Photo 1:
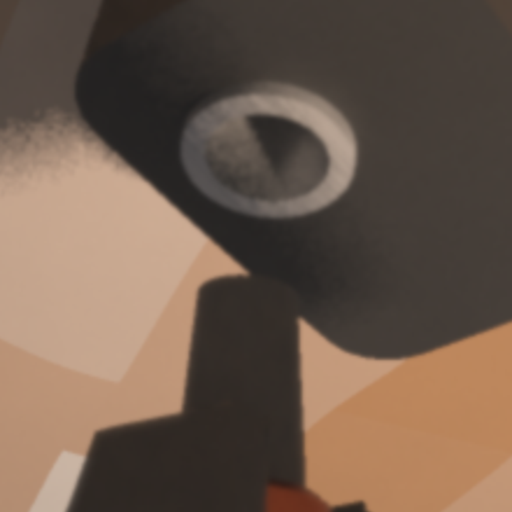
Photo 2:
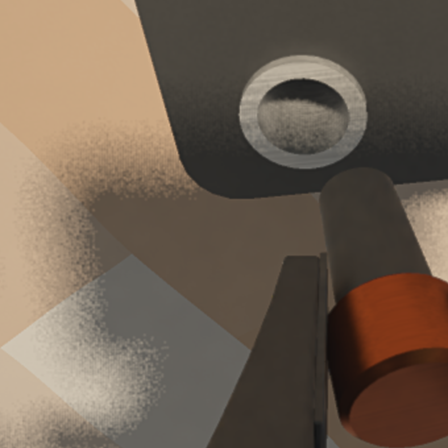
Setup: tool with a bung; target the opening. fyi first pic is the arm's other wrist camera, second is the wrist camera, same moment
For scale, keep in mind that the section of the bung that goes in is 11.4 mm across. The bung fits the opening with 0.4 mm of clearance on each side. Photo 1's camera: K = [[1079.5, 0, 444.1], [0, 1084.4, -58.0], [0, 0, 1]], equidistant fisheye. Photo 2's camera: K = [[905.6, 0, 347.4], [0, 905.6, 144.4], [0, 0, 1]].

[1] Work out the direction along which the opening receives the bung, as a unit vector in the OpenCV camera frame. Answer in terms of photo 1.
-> [-0.04, -0.56, 0.83]
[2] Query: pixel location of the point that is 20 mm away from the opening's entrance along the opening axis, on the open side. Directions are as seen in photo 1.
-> (248, 329)
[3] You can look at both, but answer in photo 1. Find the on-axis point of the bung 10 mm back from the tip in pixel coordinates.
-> (243, 394)
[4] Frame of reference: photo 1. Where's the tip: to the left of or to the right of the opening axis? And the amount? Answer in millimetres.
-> 0.4 mm left
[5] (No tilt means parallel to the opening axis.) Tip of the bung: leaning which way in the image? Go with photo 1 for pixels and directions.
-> Left
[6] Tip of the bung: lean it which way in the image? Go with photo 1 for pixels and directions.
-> Right
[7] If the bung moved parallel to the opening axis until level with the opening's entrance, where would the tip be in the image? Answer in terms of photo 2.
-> (356, 150)
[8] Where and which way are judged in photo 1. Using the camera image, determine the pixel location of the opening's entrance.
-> (267, 159)
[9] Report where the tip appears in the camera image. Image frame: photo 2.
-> (356, 196)
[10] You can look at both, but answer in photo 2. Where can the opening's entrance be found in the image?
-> (303, 117)
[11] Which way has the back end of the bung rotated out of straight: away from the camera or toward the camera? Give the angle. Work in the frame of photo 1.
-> Away from the camera, 11°
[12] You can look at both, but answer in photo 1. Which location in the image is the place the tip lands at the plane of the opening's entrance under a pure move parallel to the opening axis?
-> (256, 218)
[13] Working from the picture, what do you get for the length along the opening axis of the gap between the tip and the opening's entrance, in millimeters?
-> 10.0
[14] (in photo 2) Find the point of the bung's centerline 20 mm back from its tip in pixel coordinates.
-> (392, 318)
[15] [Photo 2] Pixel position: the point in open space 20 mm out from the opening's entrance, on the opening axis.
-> (296, 215)
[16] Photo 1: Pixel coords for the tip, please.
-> (247, 297)
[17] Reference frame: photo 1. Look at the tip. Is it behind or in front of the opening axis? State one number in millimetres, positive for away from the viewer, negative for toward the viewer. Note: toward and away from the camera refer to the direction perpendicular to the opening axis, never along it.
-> 8.8
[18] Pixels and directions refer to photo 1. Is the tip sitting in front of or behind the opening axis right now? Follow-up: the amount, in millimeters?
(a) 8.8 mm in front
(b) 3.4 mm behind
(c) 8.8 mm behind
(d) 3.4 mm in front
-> c
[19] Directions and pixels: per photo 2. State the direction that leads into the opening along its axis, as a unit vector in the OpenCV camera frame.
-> [0.00, -0.58, 0.82]
